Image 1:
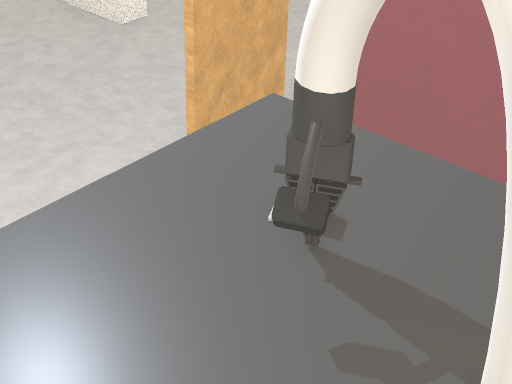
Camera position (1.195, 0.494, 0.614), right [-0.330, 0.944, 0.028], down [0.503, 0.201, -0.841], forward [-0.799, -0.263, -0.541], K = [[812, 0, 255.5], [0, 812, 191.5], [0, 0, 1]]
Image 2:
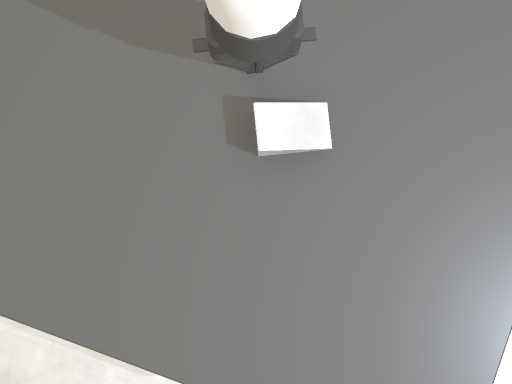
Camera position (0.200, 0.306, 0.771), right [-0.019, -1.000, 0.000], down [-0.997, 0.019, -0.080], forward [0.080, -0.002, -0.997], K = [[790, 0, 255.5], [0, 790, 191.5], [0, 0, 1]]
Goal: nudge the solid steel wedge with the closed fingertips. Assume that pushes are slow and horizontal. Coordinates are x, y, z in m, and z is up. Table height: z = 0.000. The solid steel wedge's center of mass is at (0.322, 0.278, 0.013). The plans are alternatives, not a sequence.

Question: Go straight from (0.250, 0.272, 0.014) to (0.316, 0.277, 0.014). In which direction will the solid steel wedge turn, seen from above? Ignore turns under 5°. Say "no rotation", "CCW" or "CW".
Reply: no rotation

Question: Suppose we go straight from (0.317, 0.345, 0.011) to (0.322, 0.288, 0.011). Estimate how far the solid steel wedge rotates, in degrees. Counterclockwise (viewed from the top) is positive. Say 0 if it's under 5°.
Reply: 0

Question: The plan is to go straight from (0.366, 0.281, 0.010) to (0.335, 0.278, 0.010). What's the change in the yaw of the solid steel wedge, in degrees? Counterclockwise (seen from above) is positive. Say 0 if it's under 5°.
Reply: 0

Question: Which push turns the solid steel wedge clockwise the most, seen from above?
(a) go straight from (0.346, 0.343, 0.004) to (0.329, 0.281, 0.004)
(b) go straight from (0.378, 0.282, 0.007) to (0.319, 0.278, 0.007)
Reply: (a)

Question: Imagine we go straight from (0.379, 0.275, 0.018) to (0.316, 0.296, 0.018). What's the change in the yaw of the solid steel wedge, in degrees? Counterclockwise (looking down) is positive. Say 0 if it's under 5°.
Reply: 25

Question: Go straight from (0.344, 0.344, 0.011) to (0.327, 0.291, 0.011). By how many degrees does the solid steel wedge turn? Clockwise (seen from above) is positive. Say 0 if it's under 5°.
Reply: 0
